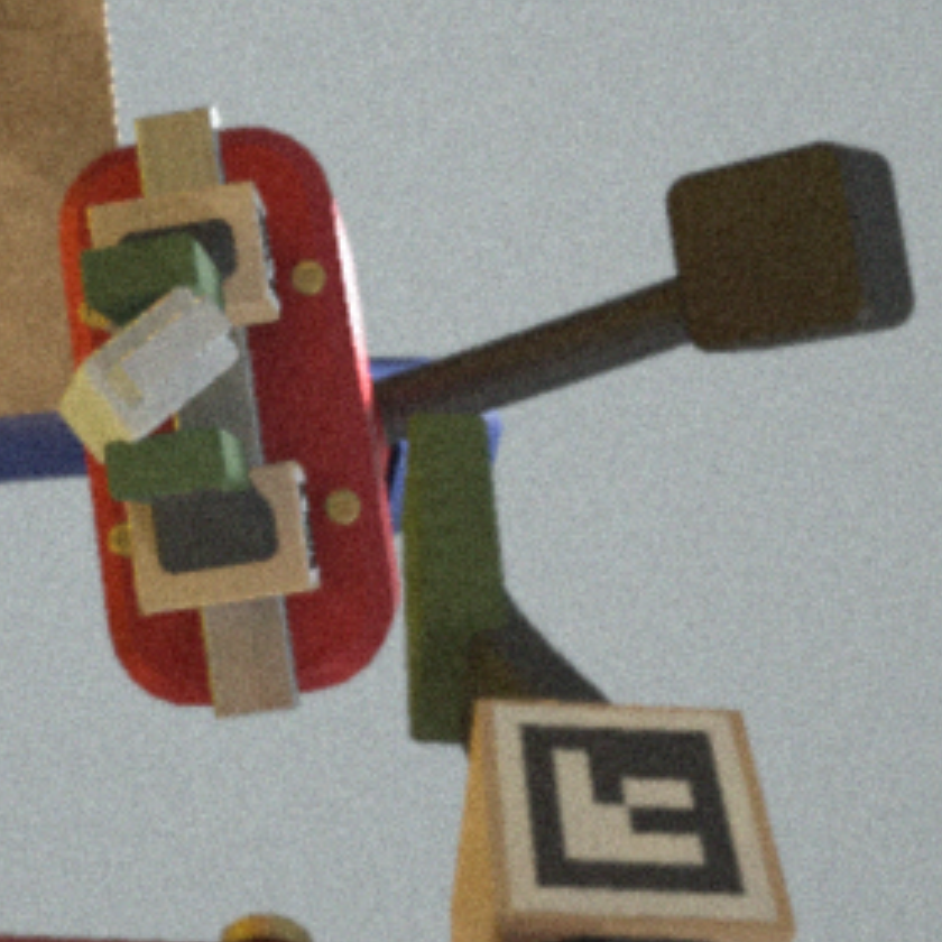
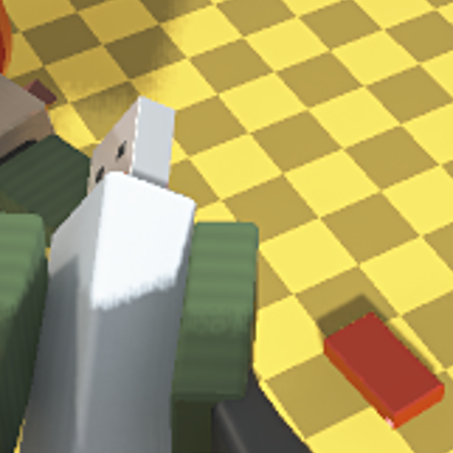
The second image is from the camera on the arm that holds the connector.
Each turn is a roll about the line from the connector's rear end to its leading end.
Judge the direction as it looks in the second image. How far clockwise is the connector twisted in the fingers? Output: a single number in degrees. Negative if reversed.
32
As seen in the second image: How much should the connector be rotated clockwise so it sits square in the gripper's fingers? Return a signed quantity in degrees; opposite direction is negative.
-32
